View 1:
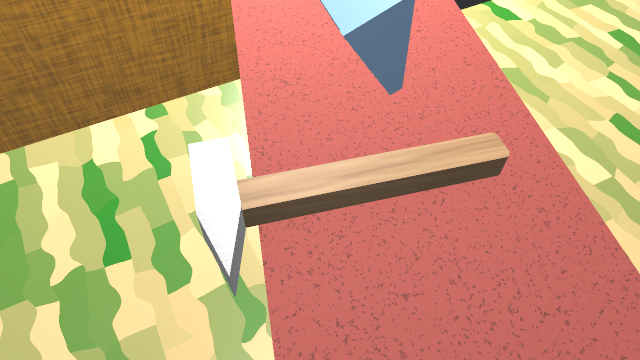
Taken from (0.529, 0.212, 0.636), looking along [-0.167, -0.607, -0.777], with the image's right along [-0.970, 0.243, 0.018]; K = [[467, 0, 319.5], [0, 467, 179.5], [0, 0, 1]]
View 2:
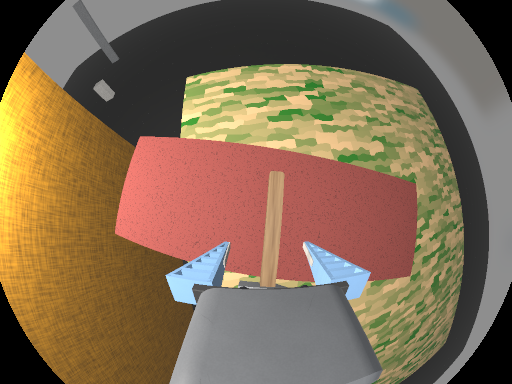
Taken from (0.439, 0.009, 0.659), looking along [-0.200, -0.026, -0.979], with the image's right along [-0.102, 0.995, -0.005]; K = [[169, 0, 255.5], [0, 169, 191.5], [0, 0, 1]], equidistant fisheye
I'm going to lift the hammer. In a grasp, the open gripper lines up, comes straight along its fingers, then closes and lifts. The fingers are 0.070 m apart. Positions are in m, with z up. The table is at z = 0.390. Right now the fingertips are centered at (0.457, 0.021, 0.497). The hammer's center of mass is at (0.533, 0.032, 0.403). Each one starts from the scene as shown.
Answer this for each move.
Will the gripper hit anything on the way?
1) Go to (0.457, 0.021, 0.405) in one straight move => No.
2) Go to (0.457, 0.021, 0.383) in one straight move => Yes.
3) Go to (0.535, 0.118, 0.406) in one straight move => Yes.
